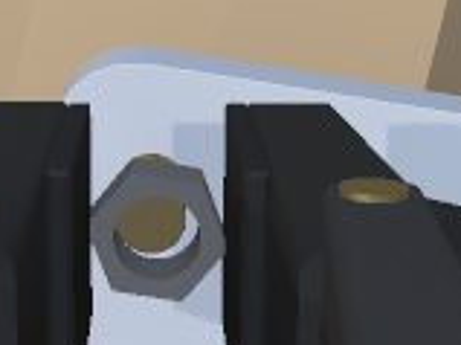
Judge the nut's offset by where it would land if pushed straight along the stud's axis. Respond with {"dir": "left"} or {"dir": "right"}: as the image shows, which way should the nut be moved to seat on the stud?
{"dir": "left"}
